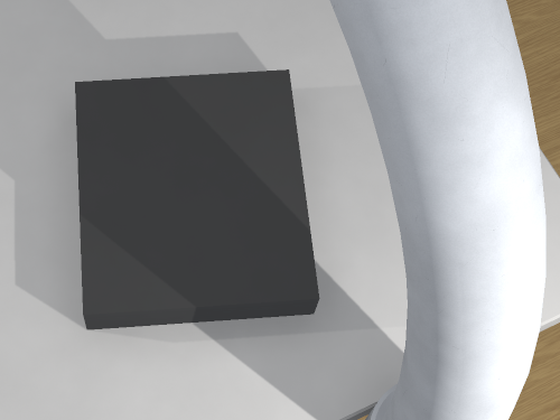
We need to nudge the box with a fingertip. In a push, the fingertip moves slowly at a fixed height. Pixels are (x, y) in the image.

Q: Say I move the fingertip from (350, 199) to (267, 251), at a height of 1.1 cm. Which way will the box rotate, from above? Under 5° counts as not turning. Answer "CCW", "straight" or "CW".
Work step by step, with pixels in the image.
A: In the image, it goes mostly left.
The center of mass is at (191, 195).
The push's line passes below the center of mass.
Pushing left, below the center of mass, turns it clockwise.
Answer: CW
